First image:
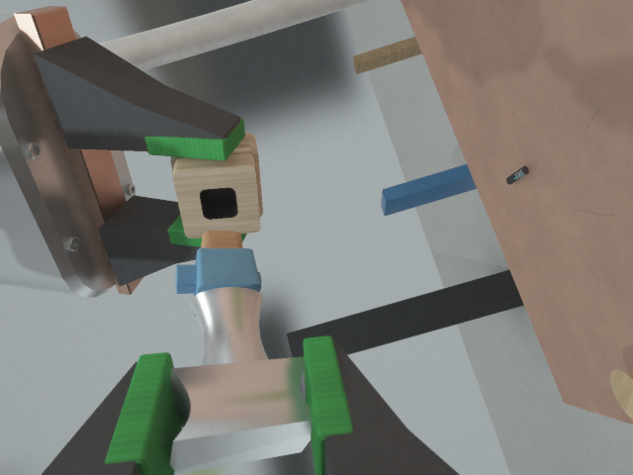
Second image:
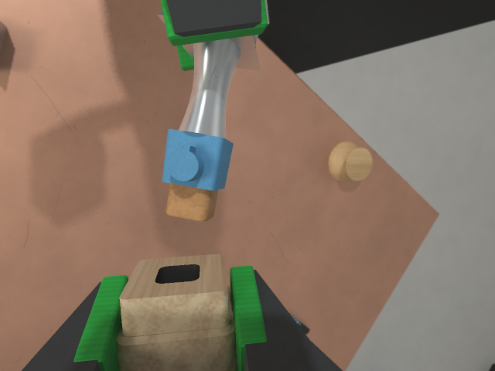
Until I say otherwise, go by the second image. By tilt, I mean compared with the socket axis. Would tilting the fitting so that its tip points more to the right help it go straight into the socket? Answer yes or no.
yes

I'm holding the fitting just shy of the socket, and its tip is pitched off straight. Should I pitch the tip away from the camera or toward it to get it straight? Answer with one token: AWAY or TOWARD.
AWAY

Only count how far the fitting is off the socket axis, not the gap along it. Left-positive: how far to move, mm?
3.9 mm
